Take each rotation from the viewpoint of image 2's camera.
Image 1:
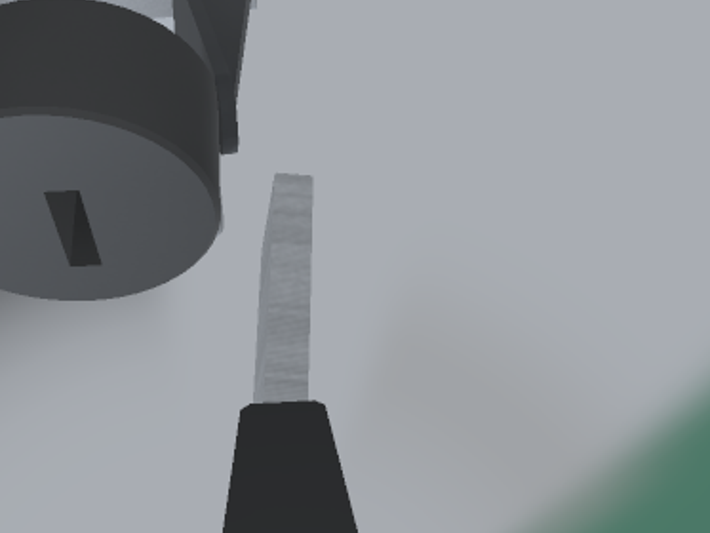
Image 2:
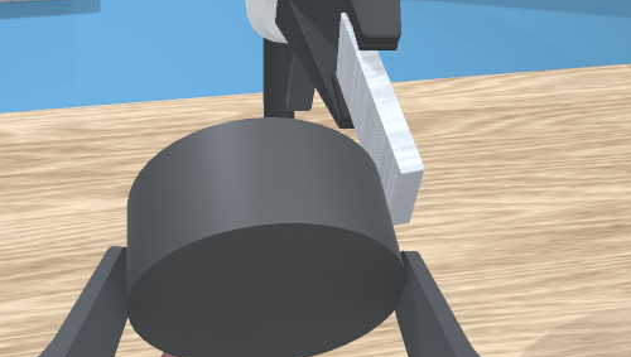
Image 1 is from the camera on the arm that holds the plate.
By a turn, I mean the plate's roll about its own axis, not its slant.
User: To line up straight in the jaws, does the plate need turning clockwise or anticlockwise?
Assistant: clockwise
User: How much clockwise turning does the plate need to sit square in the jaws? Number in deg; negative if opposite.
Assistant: 7
